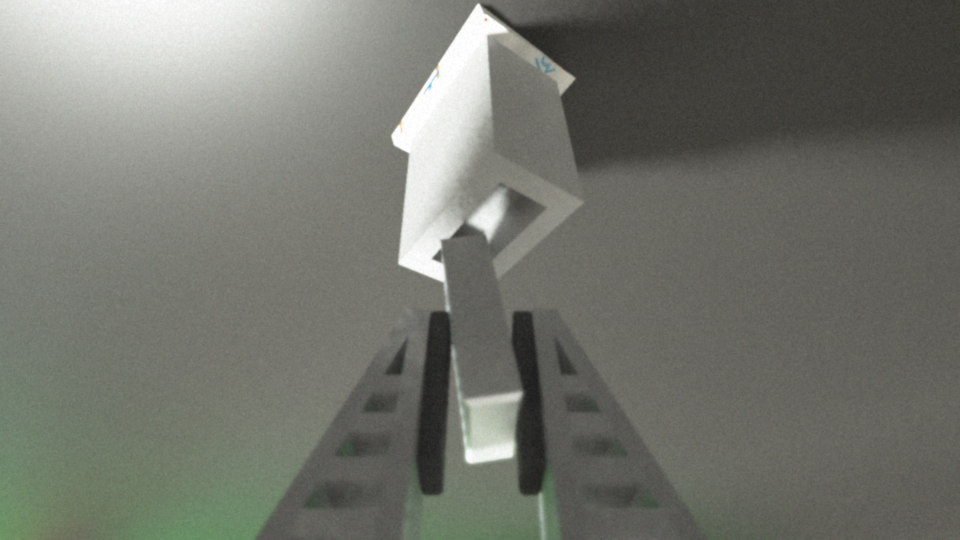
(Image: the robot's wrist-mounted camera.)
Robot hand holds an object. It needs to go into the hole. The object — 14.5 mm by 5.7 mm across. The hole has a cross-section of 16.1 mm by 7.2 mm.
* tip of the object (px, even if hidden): (464, 273)
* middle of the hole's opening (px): (485, 234)
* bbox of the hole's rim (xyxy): [429, 182, 547, 277]
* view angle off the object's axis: 48.5°
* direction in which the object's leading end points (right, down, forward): [-0.15, -0.74, 0.65]
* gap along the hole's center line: 2.5 mm
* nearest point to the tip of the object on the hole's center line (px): (486, 248)
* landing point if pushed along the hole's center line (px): (464, 259)

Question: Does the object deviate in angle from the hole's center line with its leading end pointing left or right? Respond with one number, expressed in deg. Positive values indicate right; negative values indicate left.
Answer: -7.3

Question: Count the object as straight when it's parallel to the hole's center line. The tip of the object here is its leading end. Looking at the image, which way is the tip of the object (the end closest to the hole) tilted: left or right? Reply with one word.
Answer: left

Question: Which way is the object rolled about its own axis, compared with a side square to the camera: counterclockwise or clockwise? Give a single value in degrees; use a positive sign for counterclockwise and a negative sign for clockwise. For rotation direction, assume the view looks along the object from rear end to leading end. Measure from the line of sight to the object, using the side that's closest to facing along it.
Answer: -5.1

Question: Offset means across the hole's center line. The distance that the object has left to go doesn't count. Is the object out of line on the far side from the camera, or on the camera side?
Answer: On the far side from the camera, 4.7 mm.

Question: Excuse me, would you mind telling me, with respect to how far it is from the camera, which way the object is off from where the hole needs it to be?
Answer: Too far from the camera

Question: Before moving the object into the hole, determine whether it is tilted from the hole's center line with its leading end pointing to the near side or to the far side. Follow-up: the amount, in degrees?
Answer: far side, 2.0°

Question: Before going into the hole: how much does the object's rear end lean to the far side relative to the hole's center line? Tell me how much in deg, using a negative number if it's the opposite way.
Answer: -2.0

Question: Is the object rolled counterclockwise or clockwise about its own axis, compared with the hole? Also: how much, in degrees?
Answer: counterclockwise, 34.8°

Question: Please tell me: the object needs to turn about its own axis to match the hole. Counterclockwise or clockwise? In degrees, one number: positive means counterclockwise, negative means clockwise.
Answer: -34.8
